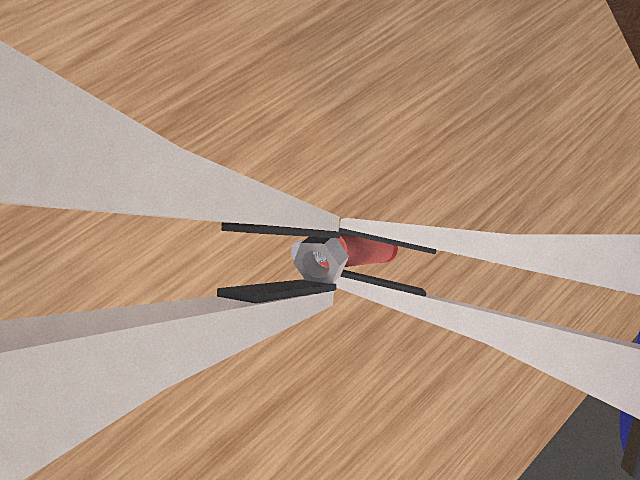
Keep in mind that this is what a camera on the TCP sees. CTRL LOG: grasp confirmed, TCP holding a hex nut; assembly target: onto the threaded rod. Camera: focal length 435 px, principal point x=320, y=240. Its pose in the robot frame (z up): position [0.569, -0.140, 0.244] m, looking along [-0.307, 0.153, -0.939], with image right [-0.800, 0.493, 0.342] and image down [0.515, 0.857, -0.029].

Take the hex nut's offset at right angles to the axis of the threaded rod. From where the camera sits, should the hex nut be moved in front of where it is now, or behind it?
behind

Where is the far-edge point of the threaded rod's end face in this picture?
x=290, y=252

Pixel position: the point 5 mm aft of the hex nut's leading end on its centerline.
x=318, y=261

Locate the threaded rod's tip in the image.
x=300, y=252

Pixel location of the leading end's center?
x=326, y=254

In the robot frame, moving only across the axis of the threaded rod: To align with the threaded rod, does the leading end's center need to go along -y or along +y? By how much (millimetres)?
-y, 6 mm

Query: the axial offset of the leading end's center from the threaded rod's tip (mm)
13 mm

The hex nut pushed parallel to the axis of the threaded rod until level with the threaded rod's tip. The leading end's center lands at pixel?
x=345, y=253

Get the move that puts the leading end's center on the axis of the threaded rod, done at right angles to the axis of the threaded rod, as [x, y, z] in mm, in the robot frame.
[9.3, -6.4, -12.7]

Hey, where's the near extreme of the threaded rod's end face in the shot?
x=310, y=251

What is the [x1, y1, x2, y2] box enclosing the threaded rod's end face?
[291, 240, 310, 263]

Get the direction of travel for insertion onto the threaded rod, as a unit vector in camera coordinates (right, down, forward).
[0.48, 0.00, 0.88]

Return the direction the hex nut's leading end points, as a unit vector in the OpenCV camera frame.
[0.45, -0.37, 0.82]
